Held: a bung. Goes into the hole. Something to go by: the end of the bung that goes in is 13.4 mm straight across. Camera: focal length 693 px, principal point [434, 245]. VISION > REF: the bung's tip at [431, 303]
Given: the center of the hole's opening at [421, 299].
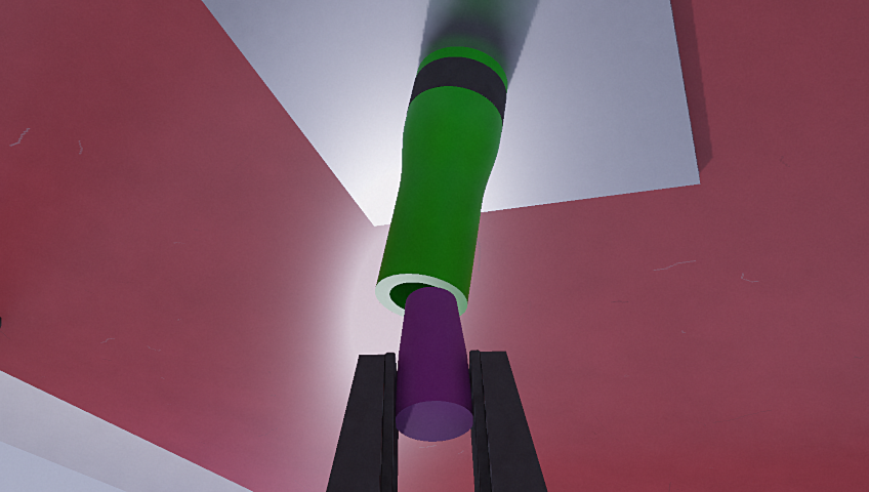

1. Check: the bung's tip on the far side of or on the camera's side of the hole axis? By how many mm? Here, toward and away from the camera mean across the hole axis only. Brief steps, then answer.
Tip at [431, 303], hole at [421, 299]
Gap along the axis ≈ 3.5 mm
Pushed straight in, it lands at [433, 288]
Its miss has a component of 12.4 px towards the camera
Scale that way ≈ 2.33 px/mm
Offset = 12.4 / 2.33 = 5.3 mm
=> 5.3 mm to the camera's side
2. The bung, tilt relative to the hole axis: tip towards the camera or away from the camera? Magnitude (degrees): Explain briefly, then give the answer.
If it were straight, the bung would be seen about 61° from end-on
It's seen about 51° from end-on
Its tail end leans 61 - 51 = 10° towards the camera, so its tip points away from the camera
=> 10° away
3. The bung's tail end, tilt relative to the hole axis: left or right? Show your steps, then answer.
Tip at [431, 303]
20 mm back along its center line: [433, 386]
If it were straight, that would be at [415, 394]
The difference has a component of 16.4 px right
At about 5.31 px/mm, that's 16.4 / 5.31 = 3.1 mm
Its tail end leans asin(3.1 / 20) = 9° that way, so its tip points left
=> right
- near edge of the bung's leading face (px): [433, 286]
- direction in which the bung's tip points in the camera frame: [-0.02, -0.72, 0.69]
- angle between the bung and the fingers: 0°
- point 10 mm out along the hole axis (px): [413, 340]
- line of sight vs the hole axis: 61°
